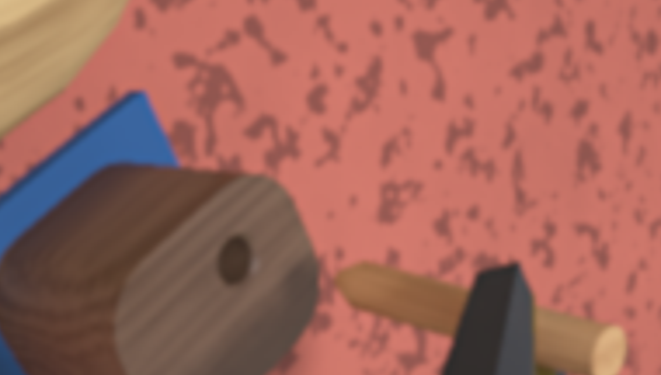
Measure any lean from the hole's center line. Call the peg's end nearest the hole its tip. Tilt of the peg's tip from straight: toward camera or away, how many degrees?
Away, 3°

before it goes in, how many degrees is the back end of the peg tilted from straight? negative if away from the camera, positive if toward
+3°

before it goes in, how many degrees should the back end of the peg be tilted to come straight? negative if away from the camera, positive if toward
-3°

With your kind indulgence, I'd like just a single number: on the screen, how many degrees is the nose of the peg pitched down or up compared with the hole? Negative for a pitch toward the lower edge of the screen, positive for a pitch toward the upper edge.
+4°

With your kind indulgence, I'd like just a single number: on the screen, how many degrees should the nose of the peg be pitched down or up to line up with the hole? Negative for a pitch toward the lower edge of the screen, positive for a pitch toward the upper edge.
-4°

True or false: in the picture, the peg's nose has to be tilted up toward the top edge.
False
